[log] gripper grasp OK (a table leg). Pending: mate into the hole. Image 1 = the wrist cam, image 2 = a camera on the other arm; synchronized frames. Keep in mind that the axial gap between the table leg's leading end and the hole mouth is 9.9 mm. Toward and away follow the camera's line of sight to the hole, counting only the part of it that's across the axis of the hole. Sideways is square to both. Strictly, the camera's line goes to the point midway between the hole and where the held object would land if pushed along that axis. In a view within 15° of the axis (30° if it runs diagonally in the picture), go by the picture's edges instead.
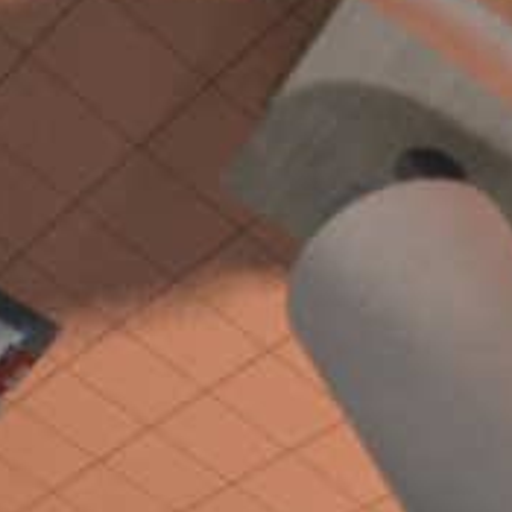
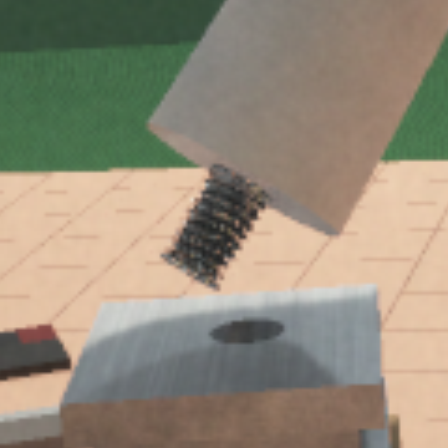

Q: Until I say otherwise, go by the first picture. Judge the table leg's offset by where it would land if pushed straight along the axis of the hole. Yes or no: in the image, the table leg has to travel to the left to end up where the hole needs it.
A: No

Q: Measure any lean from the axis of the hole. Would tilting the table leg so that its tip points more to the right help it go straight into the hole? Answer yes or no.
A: yes

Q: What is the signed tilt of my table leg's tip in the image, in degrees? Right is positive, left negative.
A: -37.4°
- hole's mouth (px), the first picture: x=430, y=178
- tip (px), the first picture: x=355, y=206
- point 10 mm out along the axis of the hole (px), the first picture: x=411, y=222
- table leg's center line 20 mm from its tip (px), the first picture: x=416, y=300
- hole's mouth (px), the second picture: x=247, y=331
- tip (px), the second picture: x=188, y=274
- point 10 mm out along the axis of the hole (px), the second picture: x=240, y=262
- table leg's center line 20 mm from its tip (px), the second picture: x=260, y=150
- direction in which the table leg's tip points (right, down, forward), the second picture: [-0.50, 0.85, -0.15]
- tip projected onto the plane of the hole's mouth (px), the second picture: x=195, y=342
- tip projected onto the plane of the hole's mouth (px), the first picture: x=376, y=163

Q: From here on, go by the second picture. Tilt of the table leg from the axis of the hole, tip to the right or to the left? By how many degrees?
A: left, 35.9°

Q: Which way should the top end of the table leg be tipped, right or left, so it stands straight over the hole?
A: It should be tipped left.
